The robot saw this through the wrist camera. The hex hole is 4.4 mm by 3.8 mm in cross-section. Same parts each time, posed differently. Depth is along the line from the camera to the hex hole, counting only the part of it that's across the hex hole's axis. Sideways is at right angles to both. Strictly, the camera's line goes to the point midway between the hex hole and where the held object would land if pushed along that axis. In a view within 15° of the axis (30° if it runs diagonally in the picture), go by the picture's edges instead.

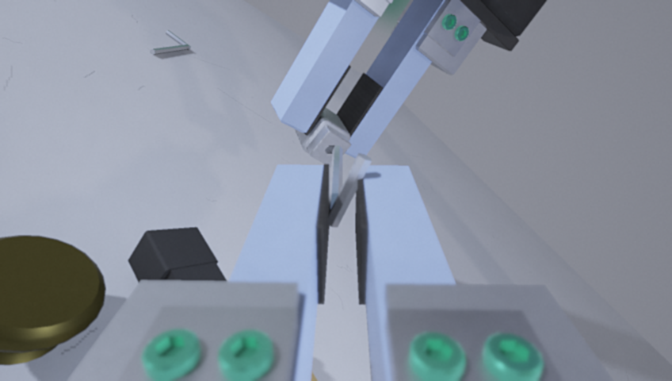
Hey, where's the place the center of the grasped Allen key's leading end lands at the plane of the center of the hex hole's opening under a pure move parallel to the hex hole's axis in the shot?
[331, 138]

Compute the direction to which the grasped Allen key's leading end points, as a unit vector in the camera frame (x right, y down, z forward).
[0.01, -0.42, 0.91]

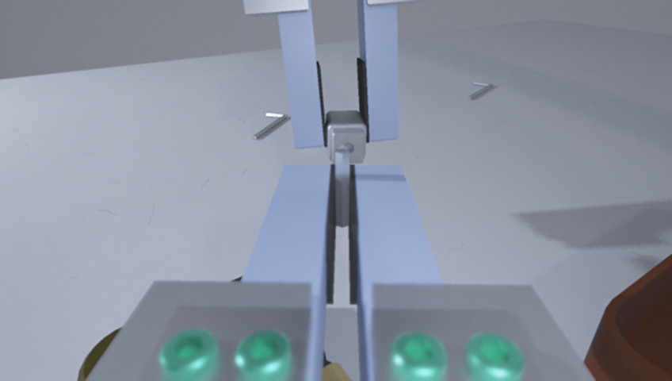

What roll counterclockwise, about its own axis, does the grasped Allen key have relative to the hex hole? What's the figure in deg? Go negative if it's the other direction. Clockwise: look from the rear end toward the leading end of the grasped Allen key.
0.5

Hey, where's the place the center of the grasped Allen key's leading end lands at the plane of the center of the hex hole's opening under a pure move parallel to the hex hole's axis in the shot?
[341, 143]

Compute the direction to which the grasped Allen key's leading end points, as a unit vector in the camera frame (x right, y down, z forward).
[0.01, -0.42, 0.91]

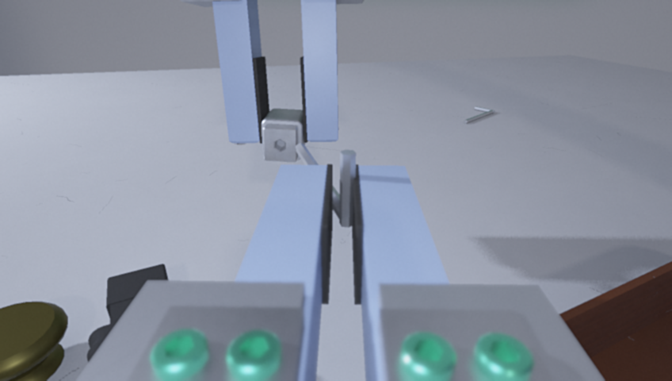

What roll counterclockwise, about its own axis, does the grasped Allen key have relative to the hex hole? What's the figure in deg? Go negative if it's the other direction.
2.9

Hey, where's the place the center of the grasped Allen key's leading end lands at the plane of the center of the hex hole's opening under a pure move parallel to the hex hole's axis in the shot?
[300, 145]

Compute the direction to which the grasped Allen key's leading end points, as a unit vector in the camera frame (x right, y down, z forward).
[-0.32, -0.43, 0.84]

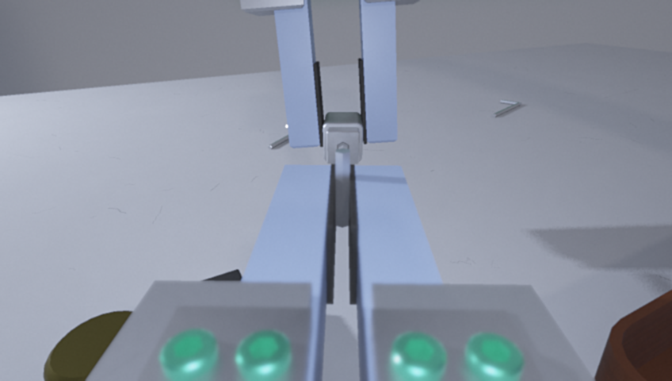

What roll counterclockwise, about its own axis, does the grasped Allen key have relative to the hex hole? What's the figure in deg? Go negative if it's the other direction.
0.0

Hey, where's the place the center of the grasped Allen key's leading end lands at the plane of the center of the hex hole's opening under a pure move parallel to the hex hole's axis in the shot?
[342, 148]

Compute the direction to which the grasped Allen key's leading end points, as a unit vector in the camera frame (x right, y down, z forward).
[0.01, -0.42, 0.91]

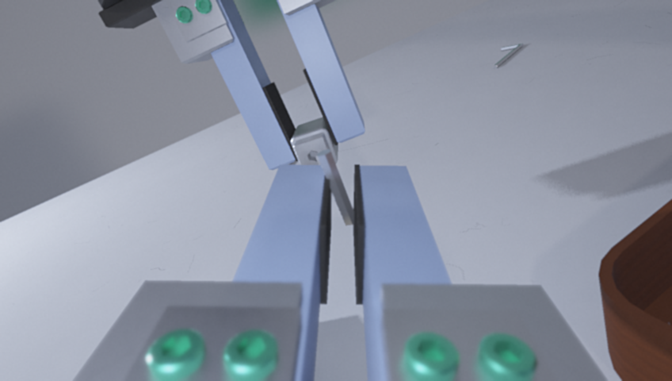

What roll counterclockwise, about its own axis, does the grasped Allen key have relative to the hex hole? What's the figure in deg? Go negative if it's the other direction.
1.1

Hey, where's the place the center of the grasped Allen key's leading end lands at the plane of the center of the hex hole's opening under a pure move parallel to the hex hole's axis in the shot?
[321, 153]

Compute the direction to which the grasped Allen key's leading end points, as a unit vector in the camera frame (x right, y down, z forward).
[-0.18, -0.35, 0.92]

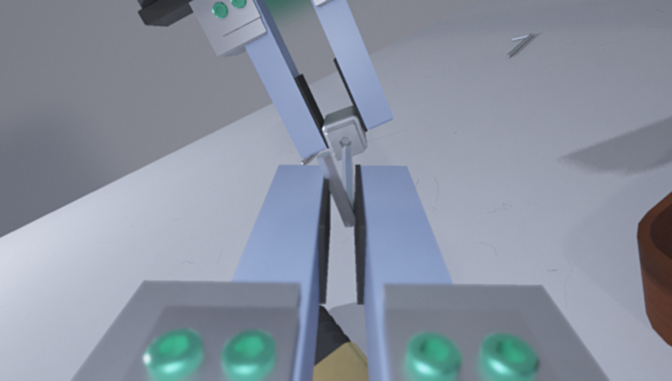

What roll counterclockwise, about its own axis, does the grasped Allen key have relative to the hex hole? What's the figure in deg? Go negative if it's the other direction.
-0.6

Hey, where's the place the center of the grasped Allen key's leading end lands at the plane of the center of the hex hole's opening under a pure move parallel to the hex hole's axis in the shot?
[346, 140]

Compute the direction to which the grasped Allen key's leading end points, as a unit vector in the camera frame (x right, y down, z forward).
[0.01, -0.42, 0.91]

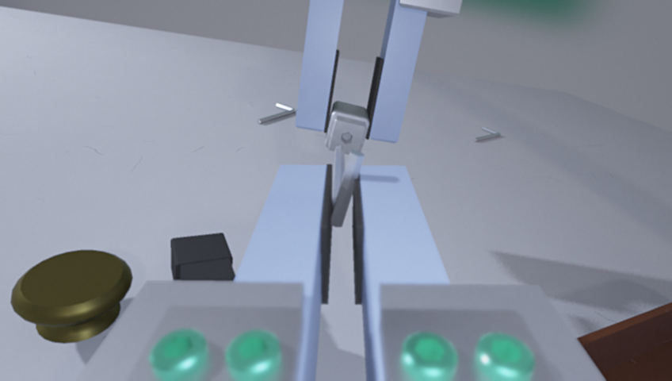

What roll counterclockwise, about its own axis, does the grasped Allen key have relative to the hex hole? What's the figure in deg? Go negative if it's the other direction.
-1.6

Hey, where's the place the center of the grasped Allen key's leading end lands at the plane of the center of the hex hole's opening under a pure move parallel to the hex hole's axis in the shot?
[340, 142]

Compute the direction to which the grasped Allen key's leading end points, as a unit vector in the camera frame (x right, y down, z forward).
[0.01, -0.42, 0.91]

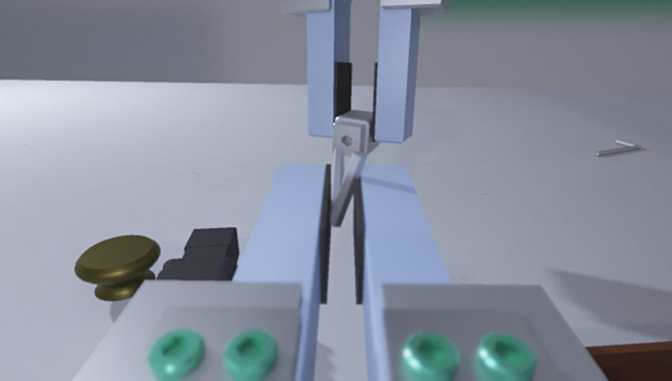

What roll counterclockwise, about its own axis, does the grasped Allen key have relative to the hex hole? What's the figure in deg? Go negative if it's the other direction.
-15.3

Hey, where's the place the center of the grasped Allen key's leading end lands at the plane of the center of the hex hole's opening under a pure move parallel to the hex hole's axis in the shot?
[352, 140]

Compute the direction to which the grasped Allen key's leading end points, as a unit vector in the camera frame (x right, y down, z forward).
[0.01, -0.42, 0.91]
